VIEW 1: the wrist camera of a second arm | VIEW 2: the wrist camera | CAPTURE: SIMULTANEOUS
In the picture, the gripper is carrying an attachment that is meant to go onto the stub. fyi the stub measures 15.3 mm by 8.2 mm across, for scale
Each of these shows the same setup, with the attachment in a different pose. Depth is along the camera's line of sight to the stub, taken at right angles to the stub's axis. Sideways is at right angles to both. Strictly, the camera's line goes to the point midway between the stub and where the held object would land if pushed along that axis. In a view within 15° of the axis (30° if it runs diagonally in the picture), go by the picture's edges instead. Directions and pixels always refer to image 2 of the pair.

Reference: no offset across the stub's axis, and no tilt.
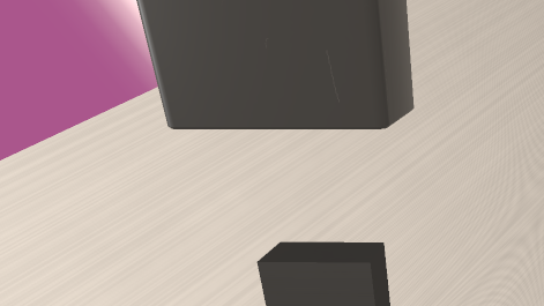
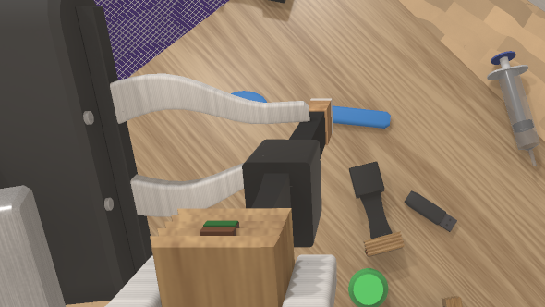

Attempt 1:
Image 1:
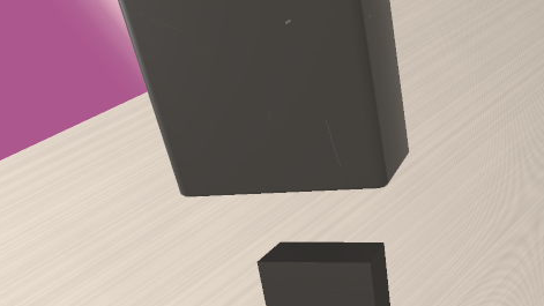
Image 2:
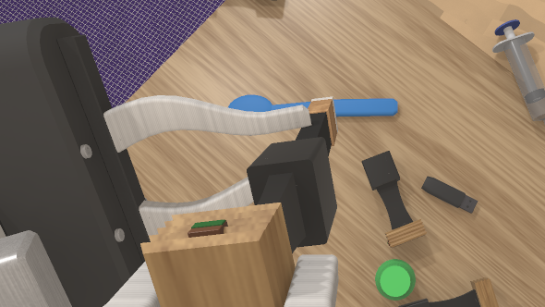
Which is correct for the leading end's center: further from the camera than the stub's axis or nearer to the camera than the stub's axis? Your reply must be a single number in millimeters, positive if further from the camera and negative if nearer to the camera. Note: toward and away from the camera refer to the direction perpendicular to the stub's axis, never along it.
-1.6

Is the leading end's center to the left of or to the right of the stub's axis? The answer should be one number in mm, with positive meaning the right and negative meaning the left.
0.4
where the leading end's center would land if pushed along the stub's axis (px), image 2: [308, 166]
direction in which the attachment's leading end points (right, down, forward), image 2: [0.04, -0.32, 0.95]
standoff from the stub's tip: 10.7 mm
